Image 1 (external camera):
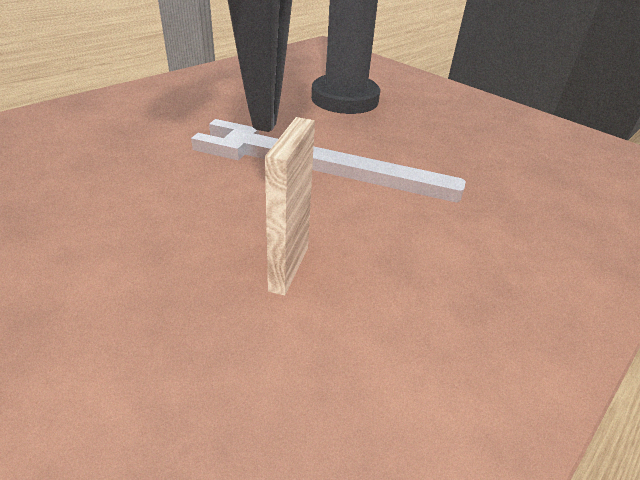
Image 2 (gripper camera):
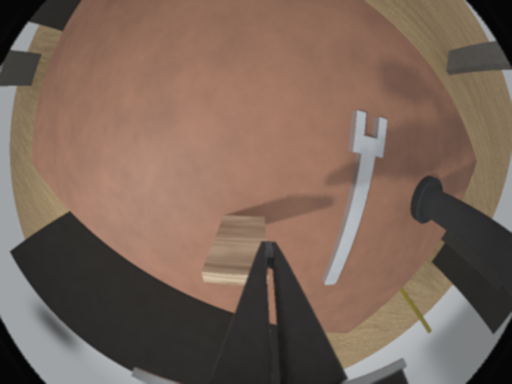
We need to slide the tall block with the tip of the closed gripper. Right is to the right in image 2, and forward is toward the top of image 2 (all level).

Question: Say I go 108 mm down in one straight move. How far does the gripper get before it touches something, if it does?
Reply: About 99 mm
